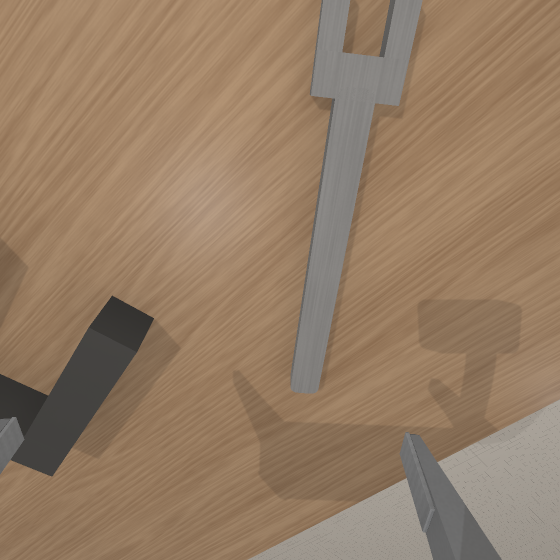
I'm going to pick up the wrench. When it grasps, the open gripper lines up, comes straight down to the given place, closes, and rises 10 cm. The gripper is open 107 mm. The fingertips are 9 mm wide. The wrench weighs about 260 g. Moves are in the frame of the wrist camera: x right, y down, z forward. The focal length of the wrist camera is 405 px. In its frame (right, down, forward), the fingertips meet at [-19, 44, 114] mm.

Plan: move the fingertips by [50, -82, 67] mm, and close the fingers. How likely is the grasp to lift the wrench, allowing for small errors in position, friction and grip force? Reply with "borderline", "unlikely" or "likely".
borderline
